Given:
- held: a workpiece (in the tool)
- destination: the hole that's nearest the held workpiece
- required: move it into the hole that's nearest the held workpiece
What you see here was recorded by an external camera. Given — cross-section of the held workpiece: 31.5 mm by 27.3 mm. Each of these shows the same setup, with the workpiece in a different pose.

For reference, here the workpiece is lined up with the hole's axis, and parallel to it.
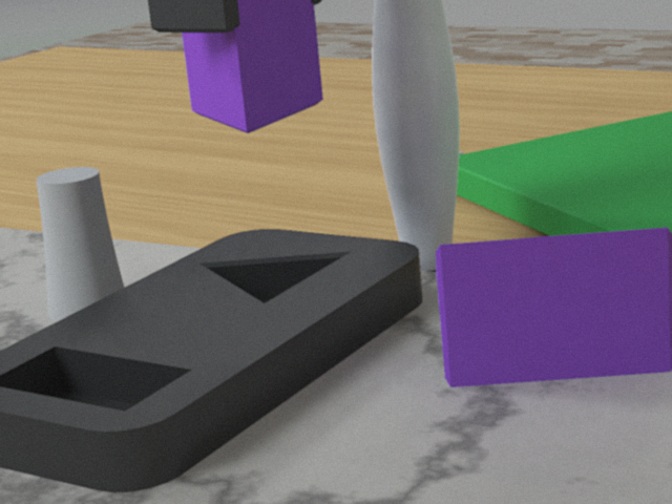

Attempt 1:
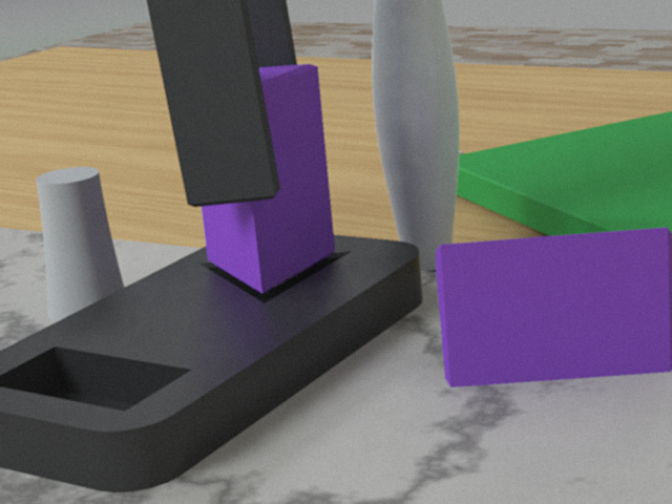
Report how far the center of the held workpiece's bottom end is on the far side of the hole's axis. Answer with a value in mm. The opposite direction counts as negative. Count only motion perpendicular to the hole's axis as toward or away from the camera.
-0.4

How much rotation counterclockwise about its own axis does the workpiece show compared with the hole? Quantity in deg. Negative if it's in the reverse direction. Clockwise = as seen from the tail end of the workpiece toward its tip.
0
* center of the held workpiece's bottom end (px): [268, 271]
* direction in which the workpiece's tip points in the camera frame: [0.09, 0.95, 0.31]

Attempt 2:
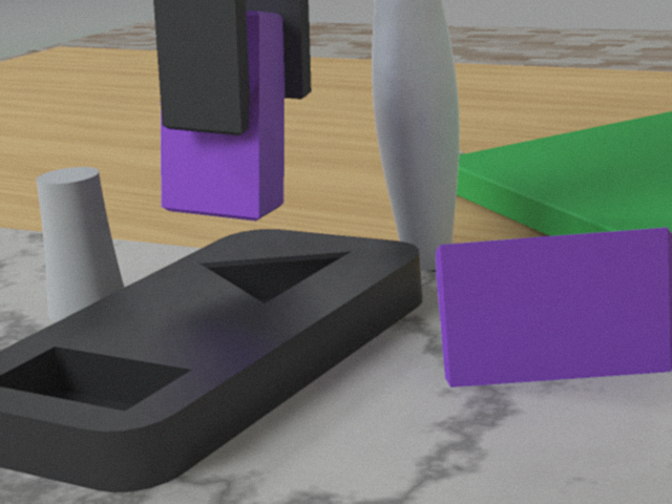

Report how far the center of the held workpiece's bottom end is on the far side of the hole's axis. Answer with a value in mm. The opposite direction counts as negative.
5.0

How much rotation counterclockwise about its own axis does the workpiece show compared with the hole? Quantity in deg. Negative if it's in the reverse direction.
24
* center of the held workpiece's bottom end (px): [234, 213]
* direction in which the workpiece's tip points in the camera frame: [-0.01, 0.99, 0.15]
